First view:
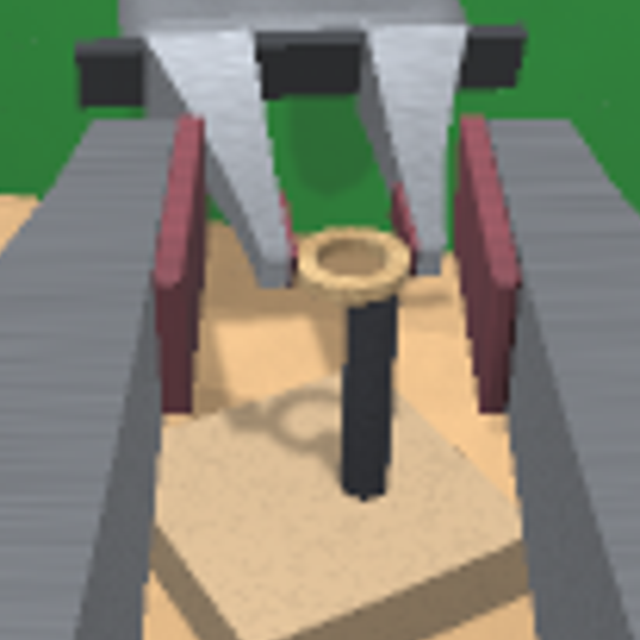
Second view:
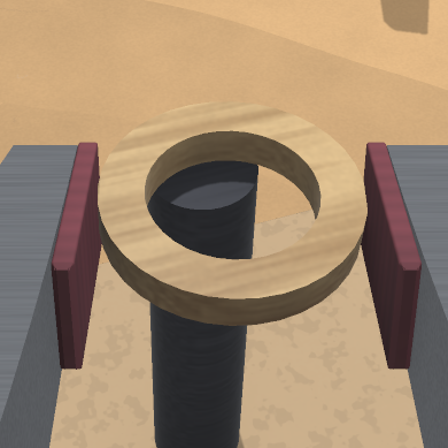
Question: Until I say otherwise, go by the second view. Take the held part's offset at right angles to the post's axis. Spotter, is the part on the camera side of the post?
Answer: Yes
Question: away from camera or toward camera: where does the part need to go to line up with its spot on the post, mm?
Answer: away from camera, 9 mm
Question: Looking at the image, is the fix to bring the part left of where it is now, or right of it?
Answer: The fix is to bring it left.
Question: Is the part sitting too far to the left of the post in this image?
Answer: No
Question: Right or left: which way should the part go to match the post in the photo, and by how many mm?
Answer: Left, 3 mm
